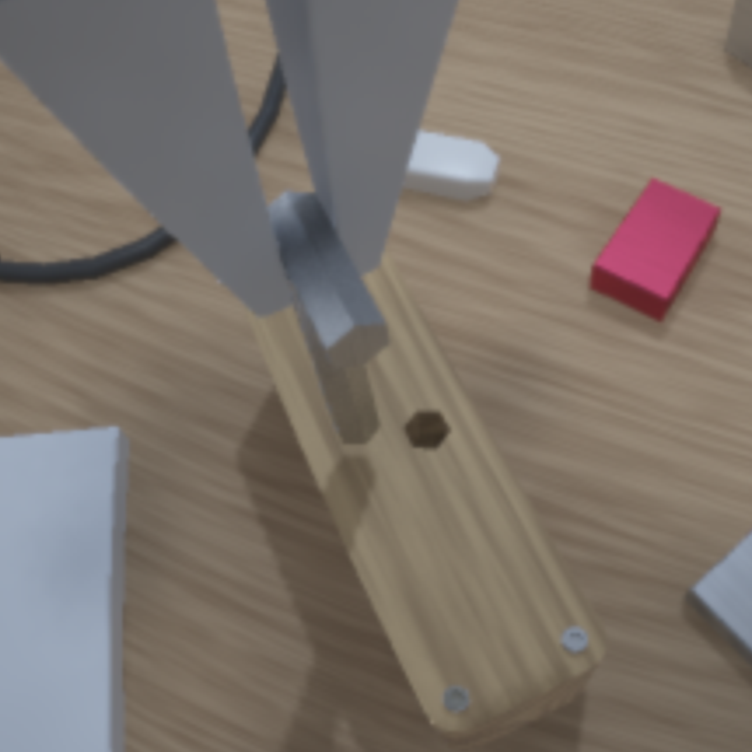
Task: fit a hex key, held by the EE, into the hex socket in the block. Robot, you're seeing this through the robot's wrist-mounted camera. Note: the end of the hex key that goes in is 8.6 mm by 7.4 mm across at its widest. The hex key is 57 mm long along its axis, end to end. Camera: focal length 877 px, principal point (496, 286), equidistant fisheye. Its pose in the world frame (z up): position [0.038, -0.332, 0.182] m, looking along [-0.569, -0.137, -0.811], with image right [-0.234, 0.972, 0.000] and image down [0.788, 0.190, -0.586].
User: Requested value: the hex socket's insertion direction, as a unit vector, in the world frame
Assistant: [0.00, 0.00, -1.00]

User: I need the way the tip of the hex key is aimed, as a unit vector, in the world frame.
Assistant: [0.00, 0.00, -1.00]

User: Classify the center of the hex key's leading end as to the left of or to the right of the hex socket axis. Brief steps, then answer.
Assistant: Tip at (357, 426), hex socket at (426, 429)
Gap along the axis ≈ 8.4 mm
Pushed straight in, it lands at (363, 446)
Its miss has a component of 65.8 px to the left
Scale that way ≈ 5.38 px/mm
Offset = 65.8 / 5.38 = 12.2 mm
Answer: left

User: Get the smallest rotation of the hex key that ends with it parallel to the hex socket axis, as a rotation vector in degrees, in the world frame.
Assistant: [0, 0, 0]

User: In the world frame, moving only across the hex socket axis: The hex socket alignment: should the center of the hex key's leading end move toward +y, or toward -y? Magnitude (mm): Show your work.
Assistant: Move to the right ≈ 12.2 mm, along [-0.48, 0.88, 0.00]
Move further from the camera ≈ 0.7 mm, along [-0.88, -0.48, 0.00]
y: 12.2 × 0.88 + 0.7 × -0.48 = 10.4 mm
Answer: 10.4 mm +y

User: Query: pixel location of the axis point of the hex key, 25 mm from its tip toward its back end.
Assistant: (335, 352)

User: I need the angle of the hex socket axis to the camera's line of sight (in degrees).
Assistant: 27

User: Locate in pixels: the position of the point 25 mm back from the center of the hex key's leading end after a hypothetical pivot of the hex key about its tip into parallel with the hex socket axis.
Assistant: (335, 352)

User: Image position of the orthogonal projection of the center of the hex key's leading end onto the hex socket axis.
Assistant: (423, 408)

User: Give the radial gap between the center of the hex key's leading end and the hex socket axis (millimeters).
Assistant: 12.3
